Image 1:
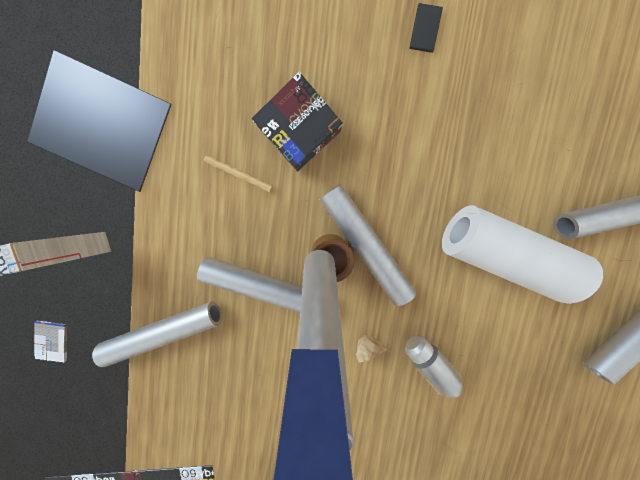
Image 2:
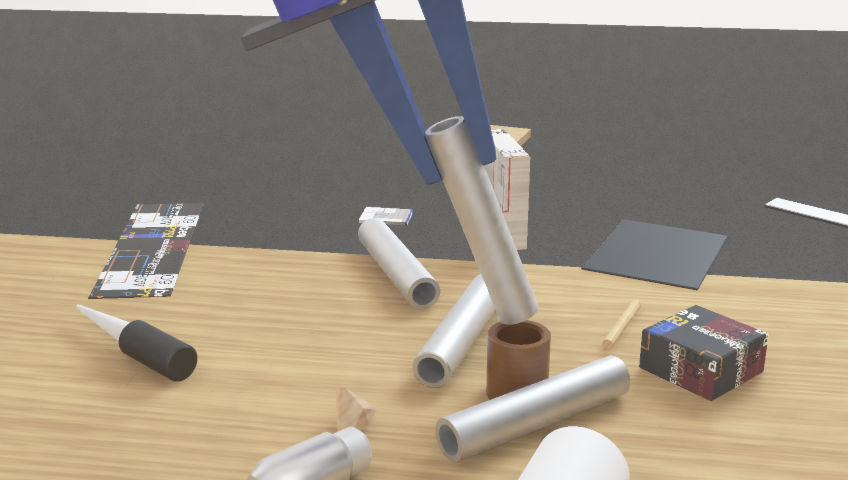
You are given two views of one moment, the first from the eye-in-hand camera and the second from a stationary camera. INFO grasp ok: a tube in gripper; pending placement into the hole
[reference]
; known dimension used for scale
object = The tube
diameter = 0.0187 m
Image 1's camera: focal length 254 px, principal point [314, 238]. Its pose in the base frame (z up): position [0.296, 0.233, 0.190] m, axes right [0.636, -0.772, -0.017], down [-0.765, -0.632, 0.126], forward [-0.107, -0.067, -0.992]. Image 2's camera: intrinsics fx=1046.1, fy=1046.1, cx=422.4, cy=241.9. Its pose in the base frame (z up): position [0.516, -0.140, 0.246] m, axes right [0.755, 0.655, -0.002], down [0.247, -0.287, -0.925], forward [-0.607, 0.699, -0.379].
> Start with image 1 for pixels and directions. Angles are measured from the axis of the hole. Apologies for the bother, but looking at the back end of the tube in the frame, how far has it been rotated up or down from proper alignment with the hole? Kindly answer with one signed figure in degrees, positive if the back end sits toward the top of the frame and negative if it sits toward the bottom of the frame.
-21°

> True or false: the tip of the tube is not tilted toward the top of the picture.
False

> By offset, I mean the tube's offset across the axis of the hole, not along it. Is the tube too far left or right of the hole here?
left

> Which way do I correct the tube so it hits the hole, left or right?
right
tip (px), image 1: [319, 262]
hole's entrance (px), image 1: [332, 261]
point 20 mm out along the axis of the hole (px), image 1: [334, 269]
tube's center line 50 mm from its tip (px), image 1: [320, 326]
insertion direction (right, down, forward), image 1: [0.02, -0.13, 0.99]
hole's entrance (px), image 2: [519, 333]
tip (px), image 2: [519, 313]
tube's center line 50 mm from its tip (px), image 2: [480, 217]
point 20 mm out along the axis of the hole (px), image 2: [520, 292]
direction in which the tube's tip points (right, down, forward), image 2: [0.37, 0.86, 0.35]
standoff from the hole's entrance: 6 mm
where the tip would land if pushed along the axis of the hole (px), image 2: [518, 324]
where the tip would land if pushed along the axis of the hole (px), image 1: [319, 260]

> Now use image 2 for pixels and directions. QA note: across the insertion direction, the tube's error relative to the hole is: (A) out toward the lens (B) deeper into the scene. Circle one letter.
B

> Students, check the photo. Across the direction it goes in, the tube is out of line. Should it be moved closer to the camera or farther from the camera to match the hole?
Closer
